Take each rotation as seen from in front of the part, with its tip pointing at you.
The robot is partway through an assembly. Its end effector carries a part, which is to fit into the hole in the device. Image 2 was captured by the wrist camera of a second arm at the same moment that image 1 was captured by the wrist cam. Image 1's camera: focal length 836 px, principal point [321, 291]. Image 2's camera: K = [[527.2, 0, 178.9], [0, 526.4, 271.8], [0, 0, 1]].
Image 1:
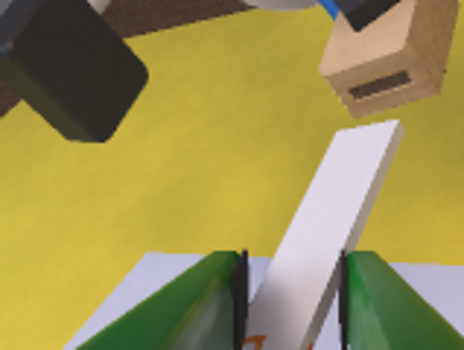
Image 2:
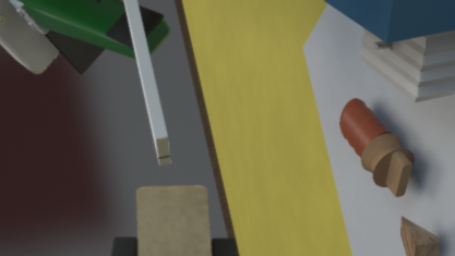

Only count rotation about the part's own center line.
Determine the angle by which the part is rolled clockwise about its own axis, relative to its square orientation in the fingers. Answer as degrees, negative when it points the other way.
26
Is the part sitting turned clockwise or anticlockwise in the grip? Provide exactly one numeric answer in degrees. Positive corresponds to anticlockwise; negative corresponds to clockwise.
-26
